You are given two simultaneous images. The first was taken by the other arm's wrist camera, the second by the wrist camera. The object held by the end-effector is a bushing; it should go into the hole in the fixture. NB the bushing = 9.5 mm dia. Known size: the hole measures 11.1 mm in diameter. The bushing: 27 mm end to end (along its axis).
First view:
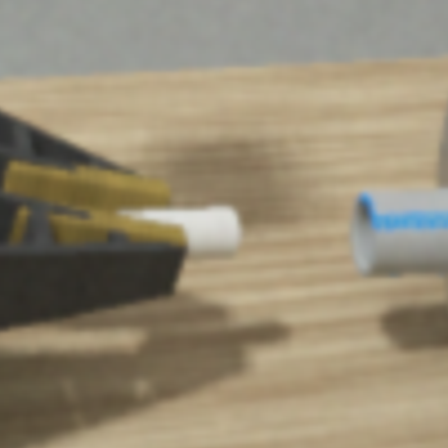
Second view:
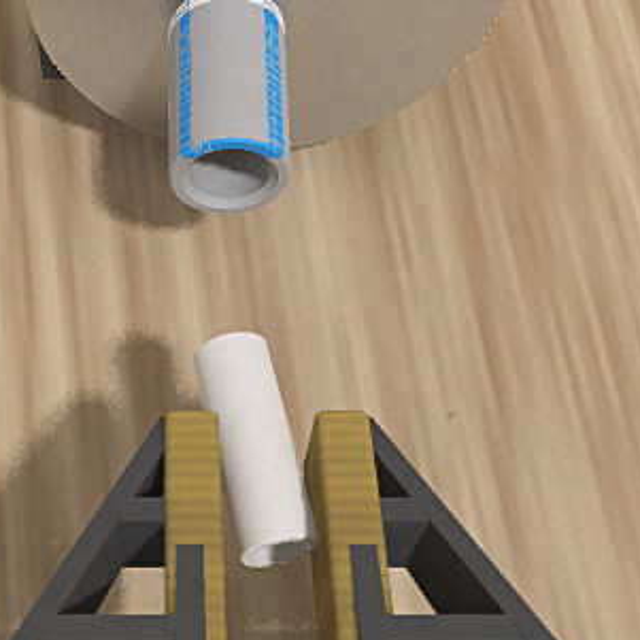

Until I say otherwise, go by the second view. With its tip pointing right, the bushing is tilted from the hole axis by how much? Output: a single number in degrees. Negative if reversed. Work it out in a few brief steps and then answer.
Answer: Tip at (229, 353)
20 mm back along its center line: (266, 497)
If it were straight, that would be at (233, 505)
The difference has a component of 32.8 px right
At about 8.44 px/mm, that's 32.8 / 8.44 = 3.9 mm
Its rear end leans asin(3.9 / 20) = 11° that way, so its tip points left
So: -11
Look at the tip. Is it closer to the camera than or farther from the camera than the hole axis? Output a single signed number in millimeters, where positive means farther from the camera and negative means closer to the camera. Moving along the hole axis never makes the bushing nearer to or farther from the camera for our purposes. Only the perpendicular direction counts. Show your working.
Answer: The second view: tip at (229, 353), hole at (229, 180)
The first view: tip at (228, 234), hole at (362, 234)
Let g be the gap along the axis, d the offset away from the second view's camera, and s the offset to the right in the second view
s ≈ -0.5 mm
In the second view it looks 20.7 mm out along the axis: 0.81 g + 0.59 d = 20.7
In the first view it looks -1.0 mm across the axis (down is positive): 0.91 d + 0.41 s = -1.0
Solving: g = 26.2 mm, d = -0.9 mm
So: -0.9
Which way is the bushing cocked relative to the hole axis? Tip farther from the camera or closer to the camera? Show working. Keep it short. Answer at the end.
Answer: If it were straight, the bushing would be seen about 64° from end-on
It's seen about 60° from end-on
Its rear end leans 64 - 60 = 4° closer to the camera, so its tip points farther from the camera
So: Farther
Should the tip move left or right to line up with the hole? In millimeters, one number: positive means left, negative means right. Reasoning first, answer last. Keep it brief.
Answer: Tip at (229, 353), hole at (229, 180)
Gap along the axis ≈ 26.1 mm
Pushed straight in, it lands at (225, 176)
Its miss has a component of 4.1 px left
Scale that way ≈ 7.48 px/mm
Offset = 4.1 / 7.48 = 0.5 mm
So: -0.5
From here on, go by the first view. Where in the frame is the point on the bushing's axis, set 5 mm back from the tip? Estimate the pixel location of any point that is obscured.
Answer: (203, 235)
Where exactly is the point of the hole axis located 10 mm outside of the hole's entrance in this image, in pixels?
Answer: (312, 236)
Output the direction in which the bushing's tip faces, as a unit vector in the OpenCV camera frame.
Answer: [0.96, 0.00, 0.29]
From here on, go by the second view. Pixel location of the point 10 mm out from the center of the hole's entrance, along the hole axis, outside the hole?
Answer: (231, 245)
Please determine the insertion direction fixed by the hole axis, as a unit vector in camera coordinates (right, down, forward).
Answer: [0.00, -0.95, 0.30]
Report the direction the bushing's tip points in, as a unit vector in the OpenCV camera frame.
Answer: [-0.19, -0.91, 0.38]
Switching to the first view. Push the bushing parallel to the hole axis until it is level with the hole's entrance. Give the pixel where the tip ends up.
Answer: (362, 229)
